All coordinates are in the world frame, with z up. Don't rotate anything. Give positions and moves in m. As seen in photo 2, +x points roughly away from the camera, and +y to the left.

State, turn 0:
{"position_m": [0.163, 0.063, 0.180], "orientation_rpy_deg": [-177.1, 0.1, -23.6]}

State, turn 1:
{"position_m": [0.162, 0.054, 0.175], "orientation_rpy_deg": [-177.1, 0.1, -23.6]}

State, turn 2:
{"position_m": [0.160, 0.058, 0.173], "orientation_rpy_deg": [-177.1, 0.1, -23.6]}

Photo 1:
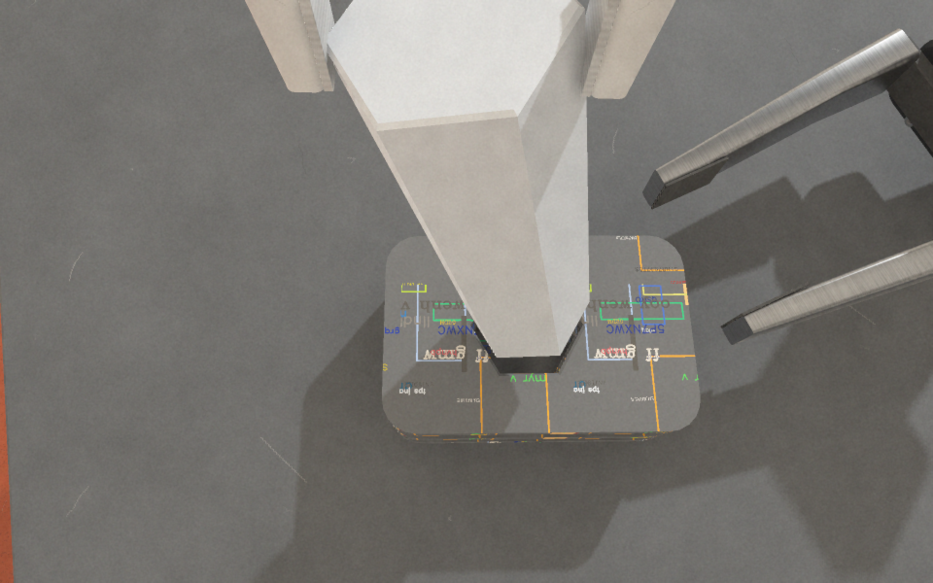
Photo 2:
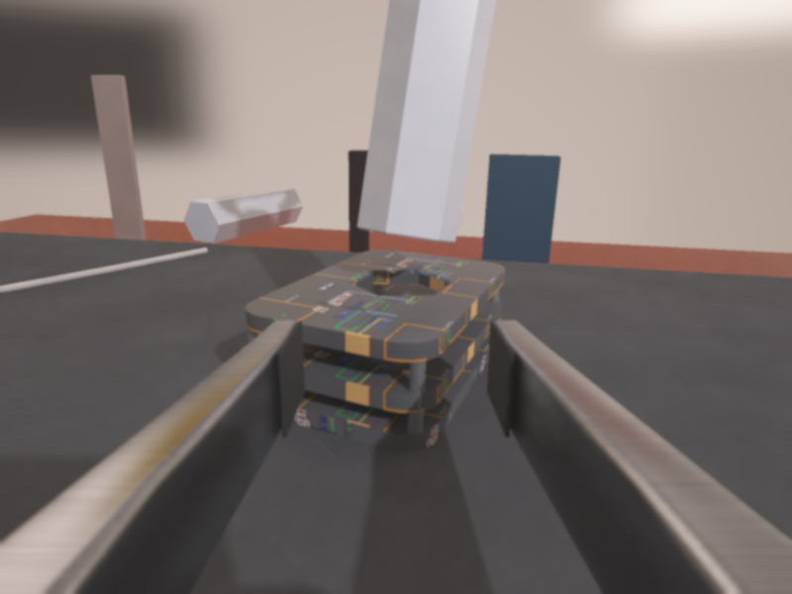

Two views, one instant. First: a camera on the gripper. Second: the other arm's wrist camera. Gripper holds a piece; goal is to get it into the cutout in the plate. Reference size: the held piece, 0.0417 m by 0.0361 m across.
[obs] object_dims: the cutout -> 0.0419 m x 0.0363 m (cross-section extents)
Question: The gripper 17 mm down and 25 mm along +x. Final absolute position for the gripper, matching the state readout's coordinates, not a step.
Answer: [0.185, 0.058, 0.156]
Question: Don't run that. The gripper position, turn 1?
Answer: [0.162, 0.054, 0.175]
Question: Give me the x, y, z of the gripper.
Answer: [0.160, 0.058, 0.173]
